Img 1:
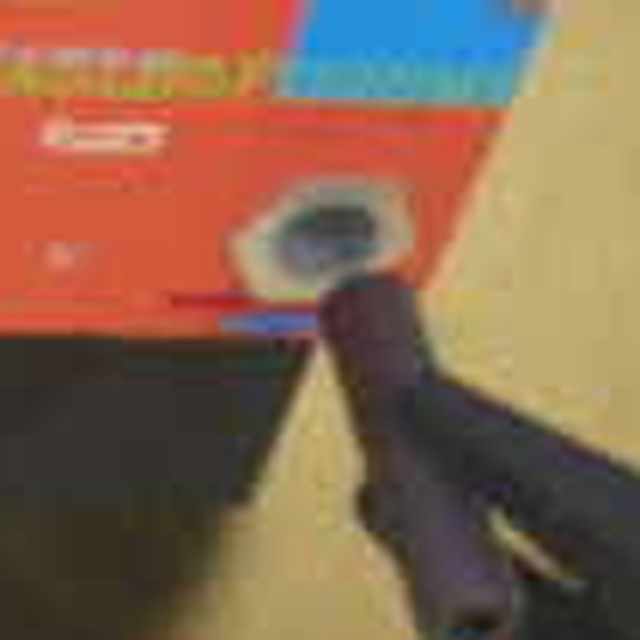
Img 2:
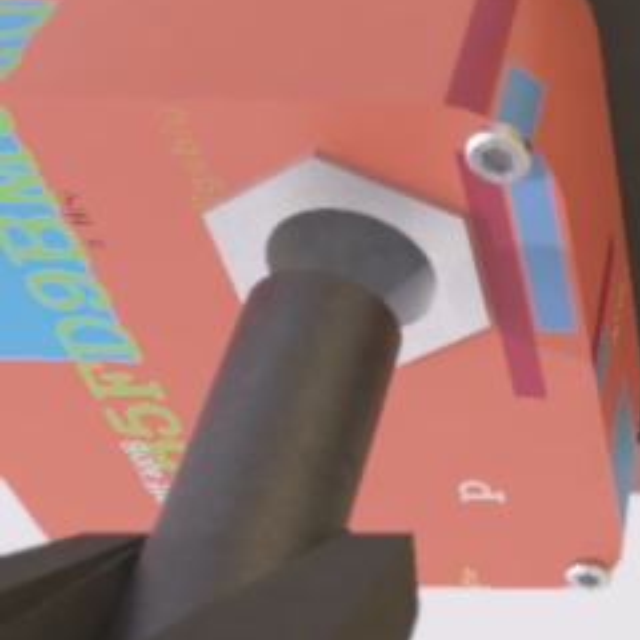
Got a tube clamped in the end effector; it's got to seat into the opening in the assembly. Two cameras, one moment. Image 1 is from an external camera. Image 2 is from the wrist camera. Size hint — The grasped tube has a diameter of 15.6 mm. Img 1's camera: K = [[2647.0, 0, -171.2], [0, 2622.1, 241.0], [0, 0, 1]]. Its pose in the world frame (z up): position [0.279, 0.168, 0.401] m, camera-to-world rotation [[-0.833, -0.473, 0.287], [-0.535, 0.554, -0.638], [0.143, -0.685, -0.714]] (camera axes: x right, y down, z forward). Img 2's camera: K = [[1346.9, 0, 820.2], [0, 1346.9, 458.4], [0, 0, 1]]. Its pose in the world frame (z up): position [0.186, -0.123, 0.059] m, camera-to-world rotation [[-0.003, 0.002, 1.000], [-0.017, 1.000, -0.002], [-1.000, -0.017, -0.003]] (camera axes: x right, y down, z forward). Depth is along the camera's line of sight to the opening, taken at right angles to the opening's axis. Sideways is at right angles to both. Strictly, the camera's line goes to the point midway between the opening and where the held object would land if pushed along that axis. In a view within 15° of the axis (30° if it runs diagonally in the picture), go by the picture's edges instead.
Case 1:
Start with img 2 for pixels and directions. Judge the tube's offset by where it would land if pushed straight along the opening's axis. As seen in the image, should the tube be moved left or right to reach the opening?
Right
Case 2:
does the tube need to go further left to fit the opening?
no
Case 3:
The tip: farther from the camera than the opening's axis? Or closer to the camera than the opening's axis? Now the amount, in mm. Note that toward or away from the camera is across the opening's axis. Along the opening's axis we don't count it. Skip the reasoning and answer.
closer, 4 mm
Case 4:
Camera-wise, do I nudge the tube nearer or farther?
farther
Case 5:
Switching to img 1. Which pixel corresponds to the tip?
(364, 303)
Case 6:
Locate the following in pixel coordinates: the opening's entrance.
(324, 243)
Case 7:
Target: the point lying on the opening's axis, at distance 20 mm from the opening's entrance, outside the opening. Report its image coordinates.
(354, 337)
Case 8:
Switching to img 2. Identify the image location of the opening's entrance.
(352, 272)
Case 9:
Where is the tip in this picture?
(324, 325)
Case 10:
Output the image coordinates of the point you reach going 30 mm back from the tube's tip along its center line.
(239, 568)
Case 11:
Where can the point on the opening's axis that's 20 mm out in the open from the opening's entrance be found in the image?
(306, 409)
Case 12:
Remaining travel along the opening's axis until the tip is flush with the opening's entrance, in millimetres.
12 mm
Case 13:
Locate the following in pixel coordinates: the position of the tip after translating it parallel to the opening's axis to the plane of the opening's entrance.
(351, 246)
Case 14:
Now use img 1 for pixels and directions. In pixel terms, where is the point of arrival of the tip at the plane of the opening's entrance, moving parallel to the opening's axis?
(346, 248)
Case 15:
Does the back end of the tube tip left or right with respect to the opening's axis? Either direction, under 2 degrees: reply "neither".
neither
